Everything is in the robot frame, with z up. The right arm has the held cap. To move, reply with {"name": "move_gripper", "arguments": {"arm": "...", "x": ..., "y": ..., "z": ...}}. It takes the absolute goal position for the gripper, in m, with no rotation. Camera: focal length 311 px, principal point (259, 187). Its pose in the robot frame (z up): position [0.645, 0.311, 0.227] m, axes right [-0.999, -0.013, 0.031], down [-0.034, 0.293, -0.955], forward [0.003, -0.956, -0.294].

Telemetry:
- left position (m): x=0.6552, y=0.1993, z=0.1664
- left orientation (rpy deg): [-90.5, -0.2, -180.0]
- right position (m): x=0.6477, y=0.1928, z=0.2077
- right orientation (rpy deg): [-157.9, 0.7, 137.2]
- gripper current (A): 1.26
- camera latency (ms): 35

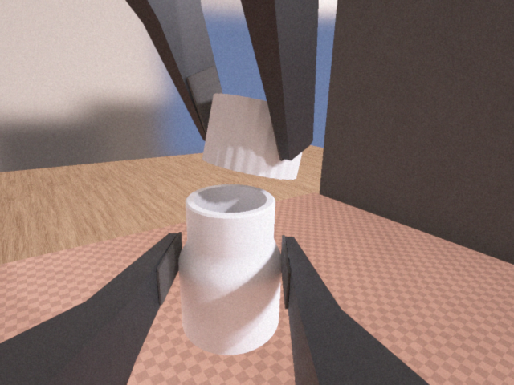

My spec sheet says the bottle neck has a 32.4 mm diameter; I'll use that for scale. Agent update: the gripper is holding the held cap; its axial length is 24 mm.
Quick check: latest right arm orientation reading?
[-157.9, 0.7, 137.2]
